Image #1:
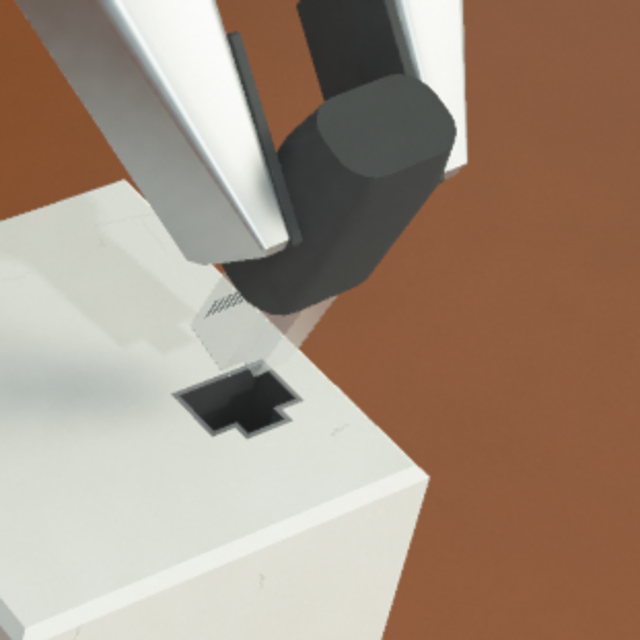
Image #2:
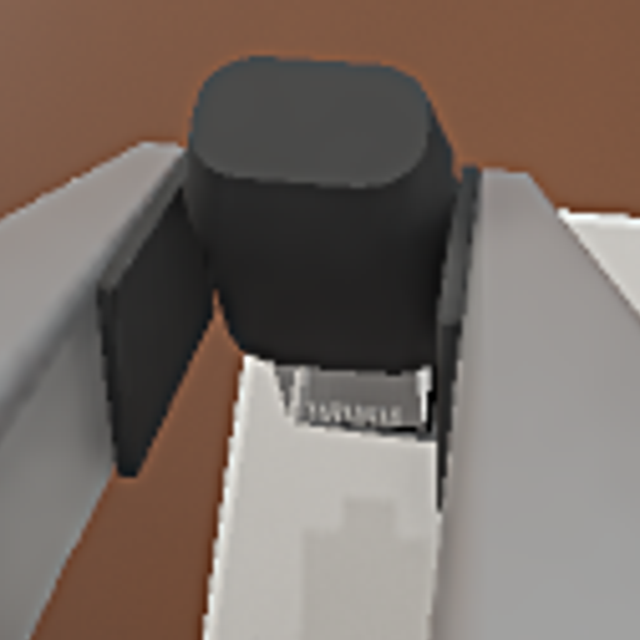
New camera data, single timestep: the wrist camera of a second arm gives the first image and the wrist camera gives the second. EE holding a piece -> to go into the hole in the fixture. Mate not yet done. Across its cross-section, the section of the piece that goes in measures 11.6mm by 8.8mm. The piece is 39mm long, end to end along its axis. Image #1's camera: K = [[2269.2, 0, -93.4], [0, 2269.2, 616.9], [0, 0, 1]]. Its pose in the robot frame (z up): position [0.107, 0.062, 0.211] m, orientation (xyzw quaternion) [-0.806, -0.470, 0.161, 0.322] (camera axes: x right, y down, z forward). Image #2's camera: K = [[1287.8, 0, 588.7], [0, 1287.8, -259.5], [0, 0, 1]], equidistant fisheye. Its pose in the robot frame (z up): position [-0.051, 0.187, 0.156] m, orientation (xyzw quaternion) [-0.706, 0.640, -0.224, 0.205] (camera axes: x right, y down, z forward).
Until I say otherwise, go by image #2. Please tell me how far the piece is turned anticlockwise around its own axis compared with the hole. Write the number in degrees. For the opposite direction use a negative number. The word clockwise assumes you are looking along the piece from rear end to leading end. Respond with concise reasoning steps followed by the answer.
Across its leading end, its midline runs from (294, 385) to (427, 396)
Matched to the hole, that would run from (294, 382) to (427, 399)
So it's rolled about 3° anticlockwise
Final answer: 3
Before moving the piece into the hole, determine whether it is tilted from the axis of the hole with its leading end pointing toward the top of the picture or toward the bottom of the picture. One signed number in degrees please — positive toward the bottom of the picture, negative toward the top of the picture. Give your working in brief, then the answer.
Leading end at (360, 391)
30 mm back along its center line: (323, 198)
If it were straight, that would be at (308, 340)
The difference has a component of 147.5 px toward the top of the picture
At about 14.46 px/mm, that's 147.5 / 14.46 = 10.2 mm
Its rear end leans asin(10.2 / 30) = 20° that way, so its leading end points toward the bottom of the picture
Final answer: 20
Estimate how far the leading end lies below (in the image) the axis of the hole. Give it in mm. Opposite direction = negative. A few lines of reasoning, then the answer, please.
Leading end at (360, 391), hole at (372, 391)
Gap along the axis ≈ 9.2 mm
Pushed straight in, it lands at (371, 402)
Its miss has a component of 10.8 px toward the bottom of the picture
Scale that way ≈ 10.3 px/mm
Offset = 10.8 / 10.3 = 1.0 mm
Final answer: 1.0
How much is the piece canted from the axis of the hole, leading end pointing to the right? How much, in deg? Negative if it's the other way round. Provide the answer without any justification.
0
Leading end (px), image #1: (243, 332)
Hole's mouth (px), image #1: (237, 397)
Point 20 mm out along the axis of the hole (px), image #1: (265, 263)
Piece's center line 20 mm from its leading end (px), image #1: (312, 233)
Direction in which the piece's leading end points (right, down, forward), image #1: [-0.24, 0.42, 0.88]
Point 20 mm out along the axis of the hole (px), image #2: (345, 363)
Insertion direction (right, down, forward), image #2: [-0.05, 0.58, 0.82]
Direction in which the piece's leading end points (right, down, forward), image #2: [-0.05, 0.82, 0.57]
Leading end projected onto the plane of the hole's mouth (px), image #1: (231, 392)
